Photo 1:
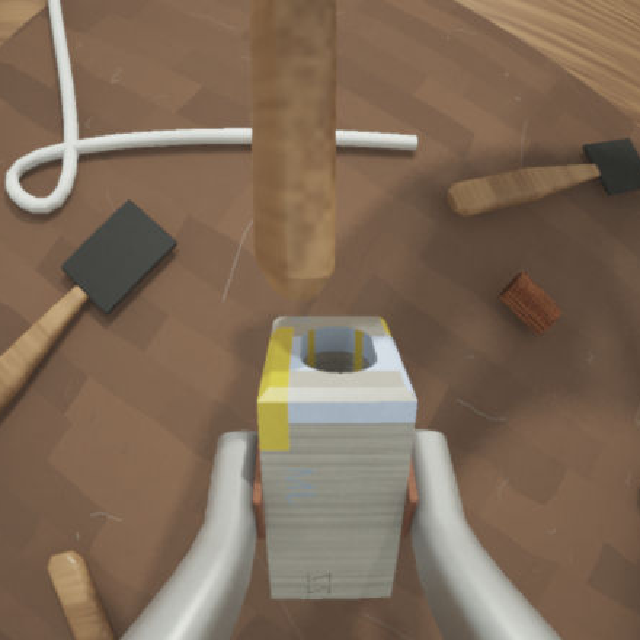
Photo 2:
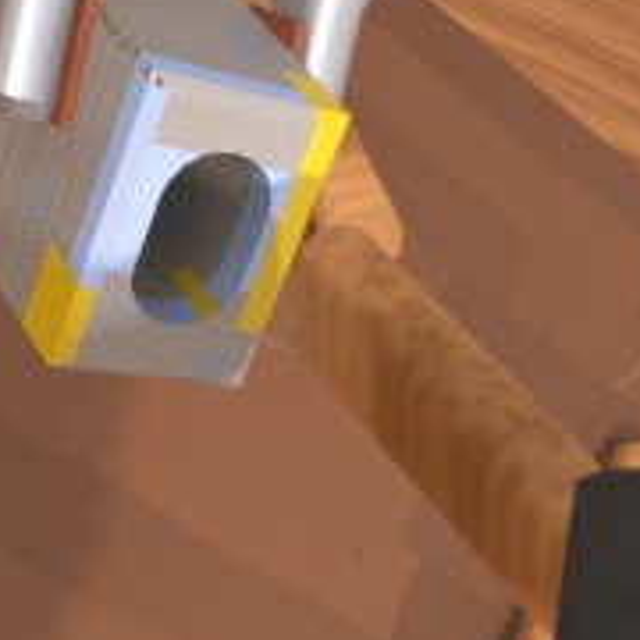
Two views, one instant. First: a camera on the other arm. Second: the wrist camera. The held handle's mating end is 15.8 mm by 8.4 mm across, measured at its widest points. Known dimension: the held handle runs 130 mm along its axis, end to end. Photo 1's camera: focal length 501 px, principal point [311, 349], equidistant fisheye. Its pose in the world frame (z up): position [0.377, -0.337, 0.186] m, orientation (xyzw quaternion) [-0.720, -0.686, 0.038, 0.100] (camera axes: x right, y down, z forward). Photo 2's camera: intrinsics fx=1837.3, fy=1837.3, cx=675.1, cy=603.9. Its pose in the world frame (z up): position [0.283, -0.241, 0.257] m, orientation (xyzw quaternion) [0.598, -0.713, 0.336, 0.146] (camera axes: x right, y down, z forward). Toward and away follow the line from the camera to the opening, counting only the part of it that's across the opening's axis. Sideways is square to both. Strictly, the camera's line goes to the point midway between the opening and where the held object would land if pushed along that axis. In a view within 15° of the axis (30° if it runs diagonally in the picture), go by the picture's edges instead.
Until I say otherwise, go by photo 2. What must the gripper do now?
Swing the held handle's rear end 2° left, pivoting on its leading end. Twist it 25° clockwise, as seen from its rear end. Shift the held handle 6.4 mm left and 3.8 mm toward the camera. Then push it straight in.

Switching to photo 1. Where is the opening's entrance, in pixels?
[337, 347]

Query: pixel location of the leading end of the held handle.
[292, 289]

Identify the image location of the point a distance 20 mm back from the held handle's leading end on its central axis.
[291, 150]

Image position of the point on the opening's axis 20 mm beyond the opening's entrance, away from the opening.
[339, 220]

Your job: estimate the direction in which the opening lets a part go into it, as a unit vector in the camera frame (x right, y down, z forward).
[0.00, 0.92, 0.38]

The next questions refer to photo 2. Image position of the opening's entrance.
[202, 241]

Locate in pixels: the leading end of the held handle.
[318, 279]

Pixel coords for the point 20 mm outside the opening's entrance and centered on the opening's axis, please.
[289, 352]

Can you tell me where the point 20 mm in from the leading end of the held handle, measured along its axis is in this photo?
[418, 386]

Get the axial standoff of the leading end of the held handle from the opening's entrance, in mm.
10.2

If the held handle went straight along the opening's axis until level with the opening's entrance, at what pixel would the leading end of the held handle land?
[273, 225]

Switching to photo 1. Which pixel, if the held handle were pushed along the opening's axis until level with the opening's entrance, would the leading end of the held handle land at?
[293, 354]

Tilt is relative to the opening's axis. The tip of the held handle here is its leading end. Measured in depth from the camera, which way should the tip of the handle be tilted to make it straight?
Toward the camera

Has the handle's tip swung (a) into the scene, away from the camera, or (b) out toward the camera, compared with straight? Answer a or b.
a
